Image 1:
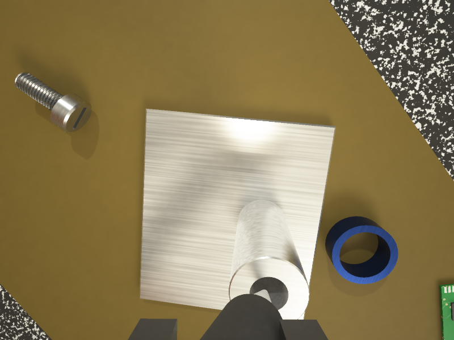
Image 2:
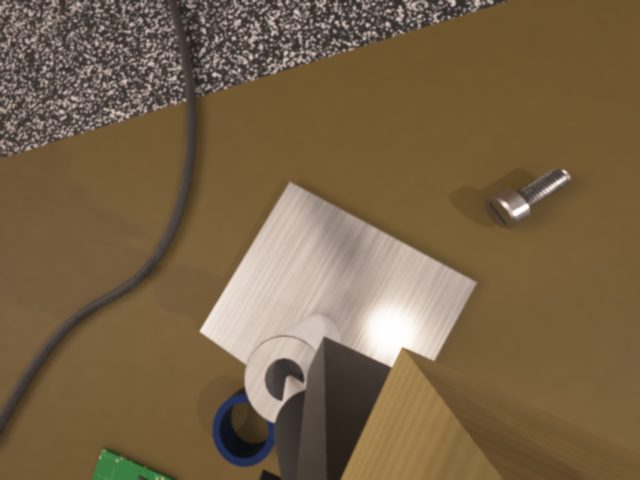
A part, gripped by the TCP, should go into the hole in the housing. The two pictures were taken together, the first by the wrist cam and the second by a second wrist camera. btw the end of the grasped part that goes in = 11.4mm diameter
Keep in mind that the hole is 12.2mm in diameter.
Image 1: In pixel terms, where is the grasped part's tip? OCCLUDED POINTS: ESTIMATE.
(264,293)
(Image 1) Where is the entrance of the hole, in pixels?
(268,294)
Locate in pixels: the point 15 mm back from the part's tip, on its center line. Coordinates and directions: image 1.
(258,309)
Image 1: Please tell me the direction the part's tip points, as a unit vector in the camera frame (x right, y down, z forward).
[0.23, 0.17, 0.96]
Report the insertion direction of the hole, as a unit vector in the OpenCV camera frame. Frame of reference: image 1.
[0.09, -0.18, 0.98]
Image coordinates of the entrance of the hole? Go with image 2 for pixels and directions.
(284,379)
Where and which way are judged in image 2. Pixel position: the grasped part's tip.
(289,379)
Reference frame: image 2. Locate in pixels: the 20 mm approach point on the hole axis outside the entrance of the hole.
(261,408)
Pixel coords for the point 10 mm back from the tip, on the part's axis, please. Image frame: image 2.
(295,392)
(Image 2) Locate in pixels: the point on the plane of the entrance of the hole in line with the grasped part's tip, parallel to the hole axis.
(291,377)
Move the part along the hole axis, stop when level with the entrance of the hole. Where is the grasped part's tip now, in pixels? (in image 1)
(264,289)
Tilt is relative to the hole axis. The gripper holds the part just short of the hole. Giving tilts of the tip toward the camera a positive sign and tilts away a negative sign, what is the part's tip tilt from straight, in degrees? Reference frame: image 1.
-21°
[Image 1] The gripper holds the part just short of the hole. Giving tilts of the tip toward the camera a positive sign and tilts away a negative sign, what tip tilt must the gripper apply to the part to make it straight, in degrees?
+21°
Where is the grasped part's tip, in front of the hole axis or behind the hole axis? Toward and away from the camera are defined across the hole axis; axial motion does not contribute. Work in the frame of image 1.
In front
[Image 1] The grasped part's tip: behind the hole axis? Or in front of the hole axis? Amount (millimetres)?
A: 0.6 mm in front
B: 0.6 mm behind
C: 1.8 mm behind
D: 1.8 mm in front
D
